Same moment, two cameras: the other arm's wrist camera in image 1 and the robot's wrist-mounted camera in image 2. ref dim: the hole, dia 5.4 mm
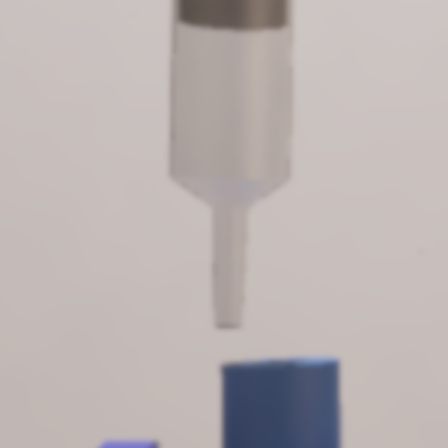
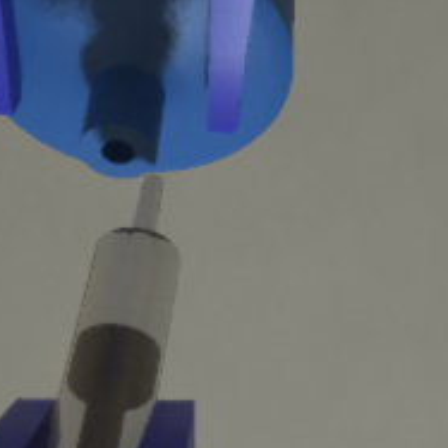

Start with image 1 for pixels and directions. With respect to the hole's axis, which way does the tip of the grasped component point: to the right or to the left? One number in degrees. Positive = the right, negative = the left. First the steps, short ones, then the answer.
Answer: Tip at (228, 326)
30 mm back along its center line: (232, 43)
If it were straight, that would be at (222, 45)
The difference has a component of 10.3 px to the right
At about 9.62 px/mm, that's 10.3 / 9.62 = 1.1 mm
Its rear end leans asin(1.1 / 30) = 2° that way, so its tip points to the left
Answer: -2
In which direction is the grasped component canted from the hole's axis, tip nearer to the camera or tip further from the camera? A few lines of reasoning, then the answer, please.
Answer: If it were straight, the grasped component would be seen about 88° from end-on
It's seen about 85° from end-on
Its rear end leans 88 - 85 = 3° nearer to the camera, so its tip points further from the camera
Answer: further
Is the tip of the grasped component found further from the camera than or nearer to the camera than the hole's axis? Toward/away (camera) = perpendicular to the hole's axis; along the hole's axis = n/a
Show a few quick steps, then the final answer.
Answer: Image 1: tip at (228, 326), hole at (280, 361)
Image 2: tip at (154, 181), hole at (118, 152)
Let g be the gap along the axis, d the offset away from image 1's camera, and s the offset to the right in image 1
s ≈ -5.3 mm
In image 1 it looks 3.9 mm out along the axis: 1.0 g + 0.06 d = 3.9
In image 2 it looks 3.4 mm out along the axis: 0.73 g + 0.63 d + 0.26 s = 3.4
Solving: g = 3.7 mm, d = 3.3 mm
Answer: further
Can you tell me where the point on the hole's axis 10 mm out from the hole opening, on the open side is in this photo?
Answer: (278, 265)
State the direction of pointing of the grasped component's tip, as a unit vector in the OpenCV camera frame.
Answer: [-0.01, 1.00, -0.02]
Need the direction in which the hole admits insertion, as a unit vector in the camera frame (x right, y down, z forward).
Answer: [0.03, 1.00, -0.07]
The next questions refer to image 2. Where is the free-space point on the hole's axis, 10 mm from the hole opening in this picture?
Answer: (110, 200)
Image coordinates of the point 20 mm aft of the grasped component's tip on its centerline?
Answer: (133, 279)
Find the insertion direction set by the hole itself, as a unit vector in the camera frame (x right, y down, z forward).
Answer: [0.00, -0.75, 0.66]
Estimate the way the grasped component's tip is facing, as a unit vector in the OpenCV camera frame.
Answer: [0.04, -0.72, 0.70]
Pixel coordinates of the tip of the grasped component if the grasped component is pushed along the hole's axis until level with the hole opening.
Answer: (156, 163)
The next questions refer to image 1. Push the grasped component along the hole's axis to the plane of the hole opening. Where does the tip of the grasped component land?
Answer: (228, 362)
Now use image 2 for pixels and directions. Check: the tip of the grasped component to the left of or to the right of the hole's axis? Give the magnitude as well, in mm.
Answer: 6.1 mm right
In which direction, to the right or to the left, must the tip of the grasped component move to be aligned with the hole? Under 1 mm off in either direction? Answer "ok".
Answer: left
